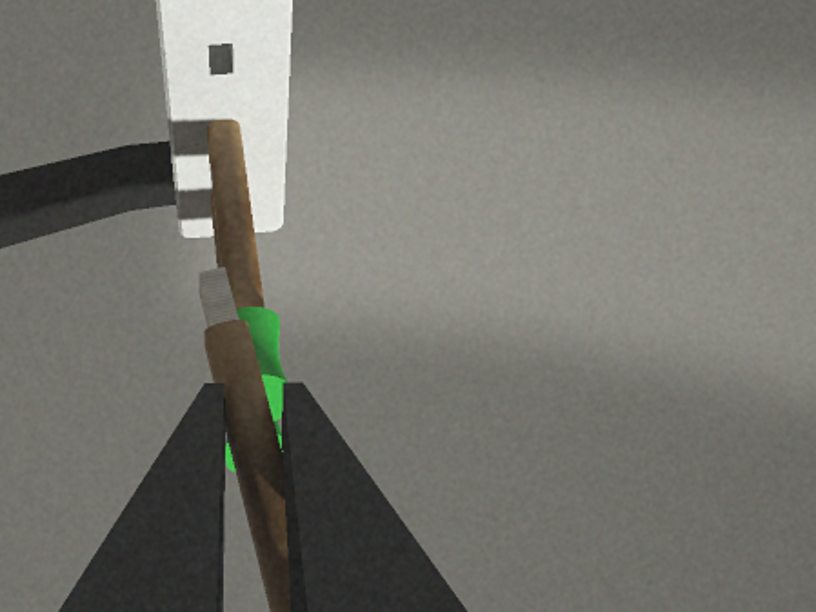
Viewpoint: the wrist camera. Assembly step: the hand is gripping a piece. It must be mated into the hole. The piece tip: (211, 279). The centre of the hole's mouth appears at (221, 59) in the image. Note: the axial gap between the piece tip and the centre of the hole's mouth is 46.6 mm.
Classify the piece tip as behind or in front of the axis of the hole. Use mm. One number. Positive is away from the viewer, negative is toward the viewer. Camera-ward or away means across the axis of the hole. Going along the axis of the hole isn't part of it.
+0.1

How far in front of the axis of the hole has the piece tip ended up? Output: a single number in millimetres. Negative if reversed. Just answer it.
-0.1

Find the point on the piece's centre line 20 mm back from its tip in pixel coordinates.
(243, 405)

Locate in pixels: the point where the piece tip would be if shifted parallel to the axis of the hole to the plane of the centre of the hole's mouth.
(189, 63)

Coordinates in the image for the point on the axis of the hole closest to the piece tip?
(248, 274)

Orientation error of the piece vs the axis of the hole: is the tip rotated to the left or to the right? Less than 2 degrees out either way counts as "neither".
left

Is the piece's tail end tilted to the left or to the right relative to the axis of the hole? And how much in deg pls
8 degrees right

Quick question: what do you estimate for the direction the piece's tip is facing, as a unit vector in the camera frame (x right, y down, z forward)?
[-0.23, -0.91, 0.35]

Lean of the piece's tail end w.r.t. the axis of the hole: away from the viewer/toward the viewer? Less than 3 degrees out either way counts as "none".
away

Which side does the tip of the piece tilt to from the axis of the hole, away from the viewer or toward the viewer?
toward

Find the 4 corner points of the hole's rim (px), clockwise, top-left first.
(208, 45), (232, 43), (233, 73), (209, 75)
